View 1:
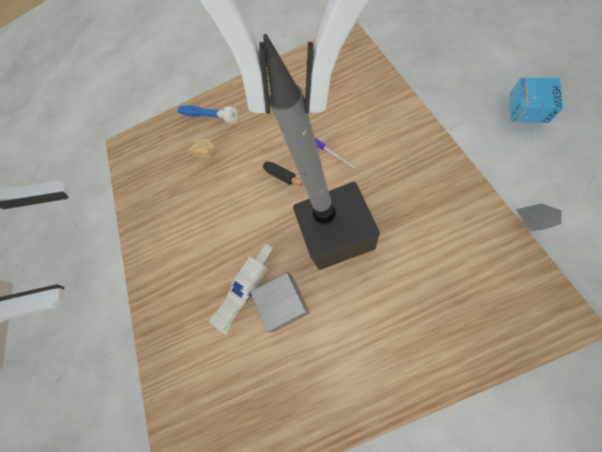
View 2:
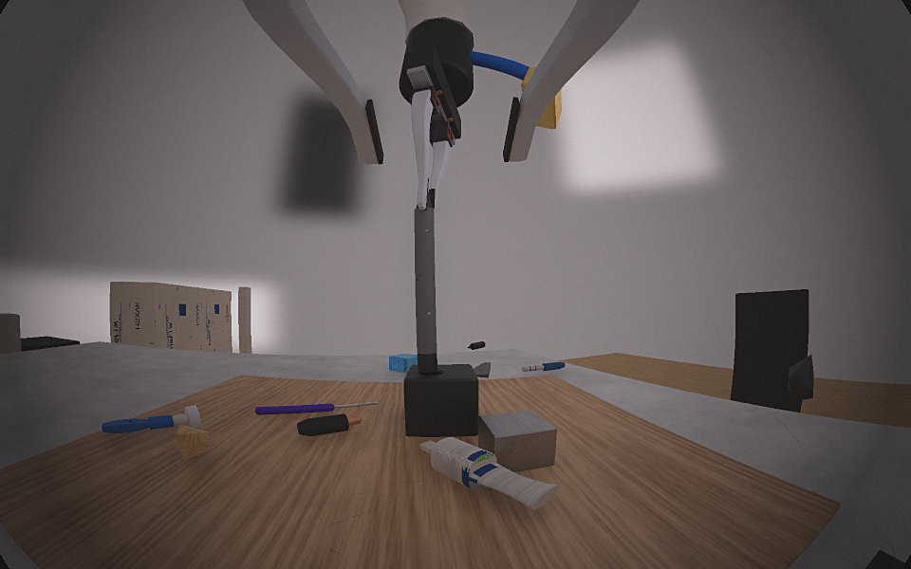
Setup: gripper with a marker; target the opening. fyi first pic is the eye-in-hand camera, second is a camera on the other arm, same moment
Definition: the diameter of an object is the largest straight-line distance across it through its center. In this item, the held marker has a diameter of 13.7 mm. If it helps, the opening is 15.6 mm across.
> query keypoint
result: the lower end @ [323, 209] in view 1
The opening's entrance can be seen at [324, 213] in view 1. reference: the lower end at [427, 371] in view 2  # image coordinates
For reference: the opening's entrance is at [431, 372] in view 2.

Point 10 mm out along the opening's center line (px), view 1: [322, 208]
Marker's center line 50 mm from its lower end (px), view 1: [312, 176]
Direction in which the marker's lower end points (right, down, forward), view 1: [0.22, 0.35, 0.91]
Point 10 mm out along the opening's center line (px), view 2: [431, 358]
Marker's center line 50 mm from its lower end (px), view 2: [425, 299]
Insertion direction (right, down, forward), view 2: [0.01, 1.00, -0.06]
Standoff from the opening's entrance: 0 mm
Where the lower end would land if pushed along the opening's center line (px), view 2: [427, 372]
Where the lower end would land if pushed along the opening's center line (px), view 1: [324, 210]
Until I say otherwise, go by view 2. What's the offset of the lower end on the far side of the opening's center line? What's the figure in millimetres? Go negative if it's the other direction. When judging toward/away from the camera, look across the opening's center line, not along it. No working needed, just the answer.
+1
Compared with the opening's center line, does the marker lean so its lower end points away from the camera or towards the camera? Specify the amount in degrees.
Away, 1 degree
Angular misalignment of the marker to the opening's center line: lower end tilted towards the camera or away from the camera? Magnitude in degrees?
Away, 1 degree
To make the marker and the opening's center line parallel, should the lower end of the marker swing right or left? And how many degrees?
Left, 1 degree
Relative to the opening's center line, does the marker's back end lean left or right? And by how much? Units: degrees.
Left, 1 degree
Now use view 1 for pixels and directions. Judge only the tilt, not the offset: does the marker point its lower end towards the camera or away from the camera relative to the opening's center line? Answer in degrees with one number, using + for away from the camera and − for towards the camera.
-1
